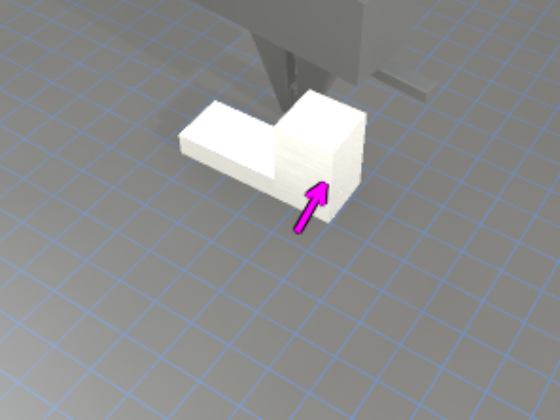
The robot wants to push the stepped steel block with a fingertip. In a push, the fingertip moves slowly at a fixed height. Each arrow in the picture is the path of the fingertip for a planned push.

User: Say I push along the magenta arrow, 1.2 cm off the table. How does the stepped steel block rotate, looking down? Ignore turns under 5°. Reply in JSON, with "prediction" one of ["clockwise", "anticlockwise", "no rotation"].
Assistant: {"prediction": "anticlockwise"}

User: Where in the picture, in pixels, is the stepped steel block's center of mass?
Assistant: (292, 153)

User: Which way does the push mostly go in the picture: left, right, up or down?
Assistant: up

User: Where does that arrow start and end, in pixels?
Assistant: From (297, 230) to (323, 185)
